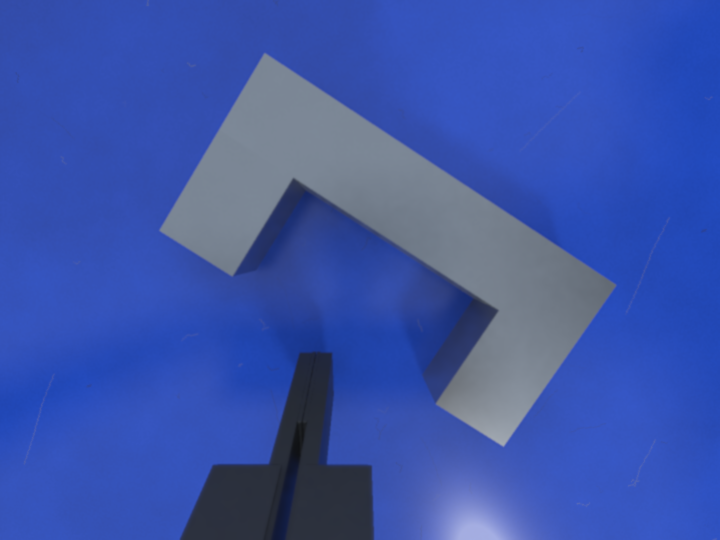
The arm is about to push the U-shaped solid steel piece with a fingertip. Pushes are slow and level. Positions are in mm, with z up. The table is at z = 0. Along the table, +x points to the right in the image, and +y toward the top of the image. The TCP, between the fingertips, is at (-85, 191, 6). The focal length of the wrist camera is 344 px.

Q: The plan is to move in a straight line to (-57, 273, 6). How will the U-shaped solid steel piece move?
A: It slides, and turns clockwise by about 30° (seen from above).

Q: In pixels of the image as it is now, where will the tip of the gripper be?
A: (406, 110)

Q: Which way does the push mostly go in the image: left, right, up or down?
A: up

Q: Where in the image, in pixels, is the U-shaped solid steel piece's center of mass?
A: (396, 239)

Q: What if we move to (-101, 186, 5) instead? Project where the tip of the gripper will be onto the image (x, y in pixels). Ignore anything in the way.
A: (270, 385)
